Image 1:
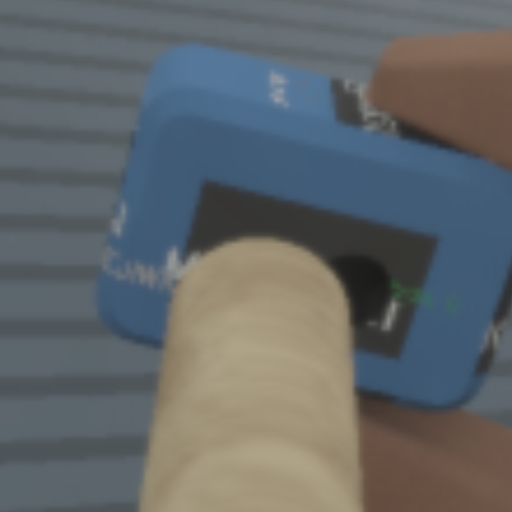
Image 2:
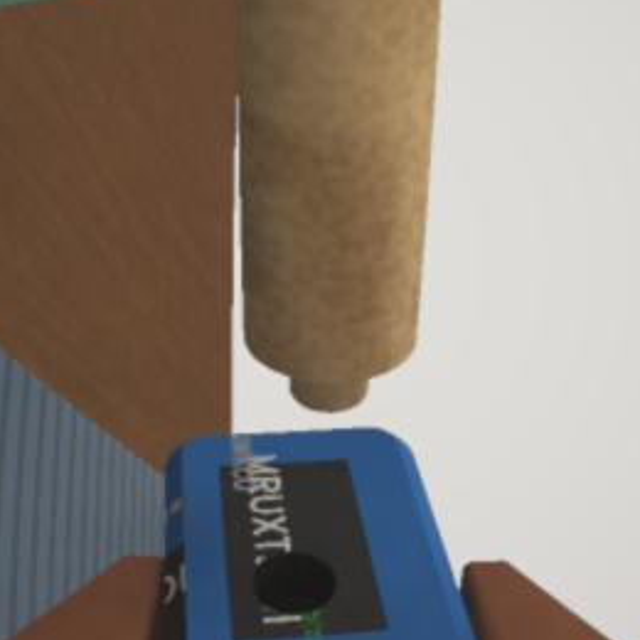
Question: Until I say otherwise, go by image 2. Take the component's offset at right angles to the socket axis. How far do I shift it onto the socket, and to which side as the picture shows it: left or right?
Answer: 2.5 mm to the left
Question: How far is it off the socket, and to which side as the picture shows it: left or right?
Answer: 2.5 mm to the right
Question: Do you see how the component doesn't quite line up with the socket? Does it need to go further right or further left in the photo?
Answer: It needs to go further left.
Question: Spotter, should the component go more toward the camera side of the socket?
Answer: Yes
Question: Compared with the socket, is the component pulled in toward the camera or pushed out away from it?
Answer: Pushed out
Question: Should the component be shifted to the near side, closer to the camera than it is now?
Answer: Yes
